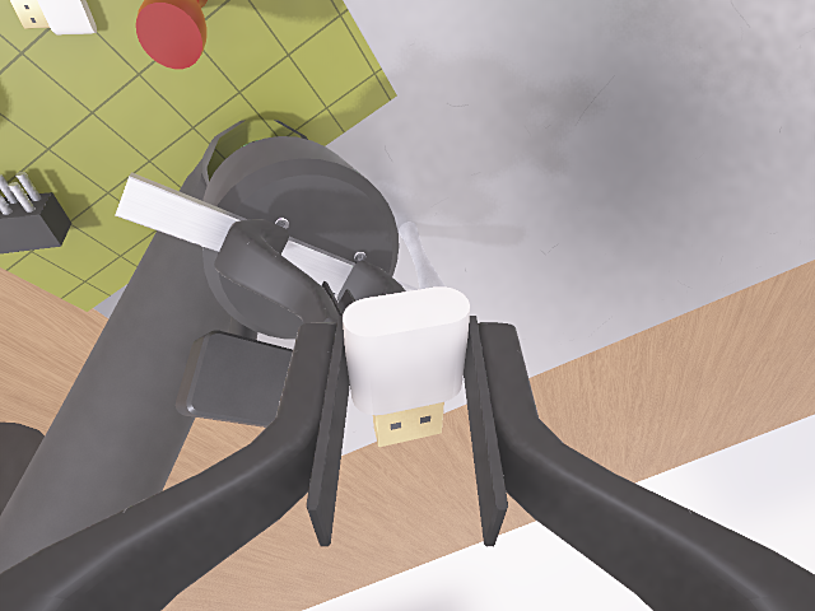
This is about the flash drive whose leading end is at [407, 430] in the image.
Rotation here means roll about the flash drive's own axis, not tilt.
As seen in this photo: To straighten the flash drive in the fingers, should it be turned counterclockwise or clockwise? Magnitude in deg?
Clockwise, 14 degrees
